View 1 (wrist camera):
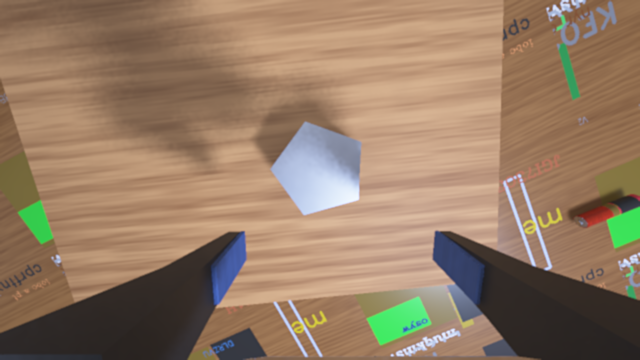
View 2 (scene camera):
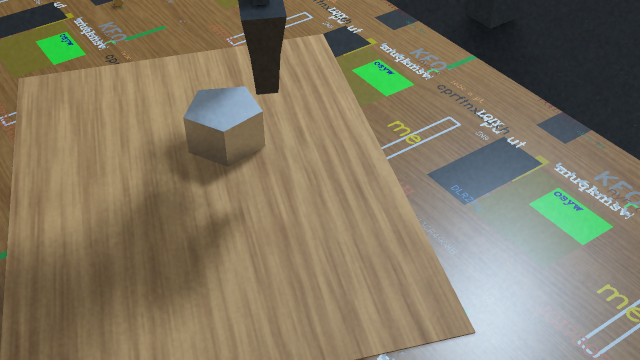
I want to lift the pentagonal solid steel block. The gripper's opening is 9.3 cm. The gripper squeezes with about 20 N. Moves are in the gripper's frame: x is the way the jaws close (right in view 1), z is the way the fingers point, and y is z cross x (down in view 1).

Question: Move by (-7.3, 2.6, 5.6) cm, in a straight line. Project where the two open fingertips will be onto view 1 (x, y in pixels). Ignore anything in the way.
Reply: (175, 244) and (297, 243)

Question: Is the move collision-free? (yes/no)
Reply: yes

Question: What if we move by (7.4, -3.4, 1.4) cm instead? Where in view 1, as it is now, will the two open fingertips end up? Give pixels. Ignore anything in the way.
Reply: (389, 174) and (564, 174)

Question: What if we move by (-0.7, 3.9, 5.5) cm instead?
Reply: (262, 259) and (383, 259)

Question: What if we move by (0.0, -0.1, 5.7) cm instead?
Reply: (270, 209) and (395, 209)
